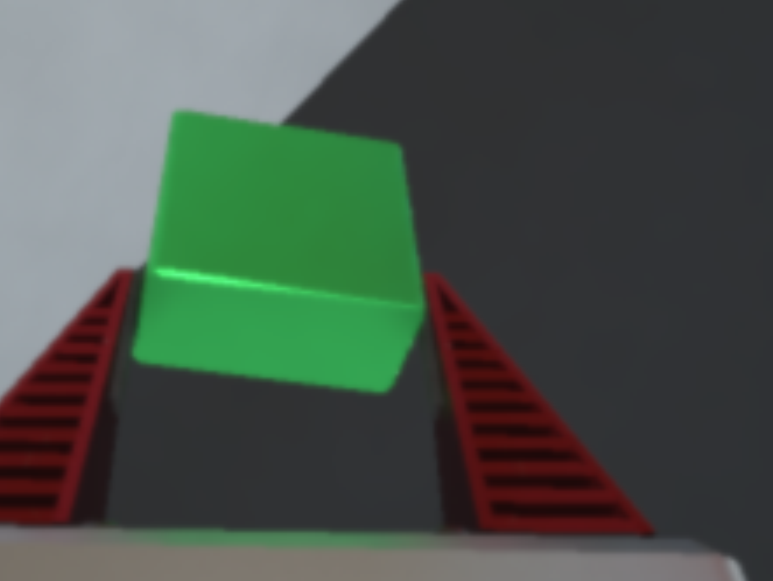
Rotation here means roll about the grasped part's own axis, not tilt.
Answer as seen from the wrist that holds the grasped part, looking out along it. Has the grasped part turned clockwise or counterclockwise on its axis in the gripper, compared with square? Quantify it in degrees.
Clockwise, 11 degrees
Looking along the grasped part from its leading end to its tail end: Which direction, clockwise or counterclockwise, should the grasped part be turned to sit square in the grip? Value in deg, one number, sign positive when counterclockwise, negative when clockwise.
-11
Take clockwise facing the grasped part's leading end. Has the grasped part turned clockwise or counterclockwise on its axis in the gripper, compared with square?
Counterclockwise
